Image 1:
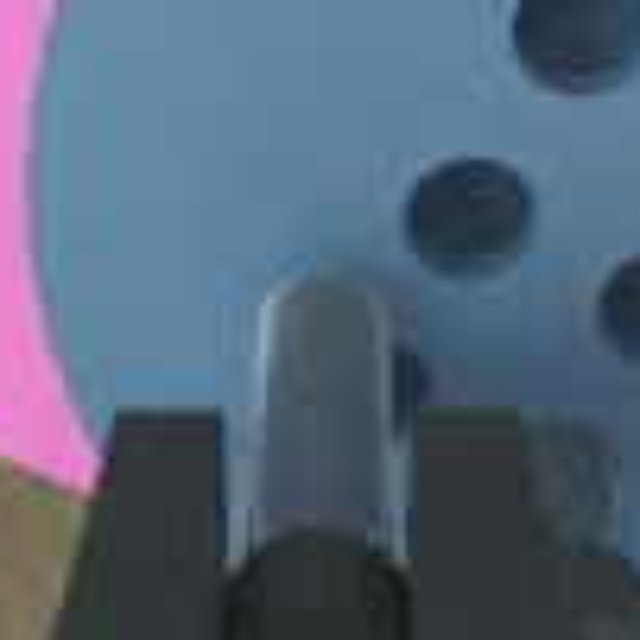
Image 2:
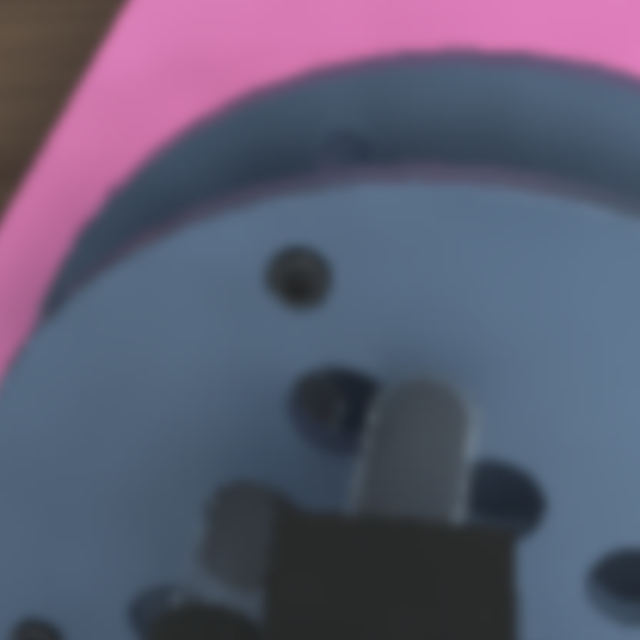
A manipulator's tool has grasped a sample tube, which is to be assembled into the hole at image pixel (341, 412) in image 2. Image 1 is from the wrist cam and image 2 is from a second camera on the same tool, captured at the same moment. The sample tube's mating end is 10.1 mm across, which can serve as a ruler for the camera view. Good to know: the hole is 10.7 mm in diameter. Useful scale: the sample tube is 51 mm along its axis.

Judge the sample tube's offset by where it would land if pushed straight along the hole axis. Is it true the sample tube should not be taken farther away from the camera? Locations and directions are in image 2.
No
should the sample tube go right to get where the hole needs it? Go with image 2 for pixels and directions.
no
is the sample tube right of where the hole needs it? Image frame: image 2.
yes
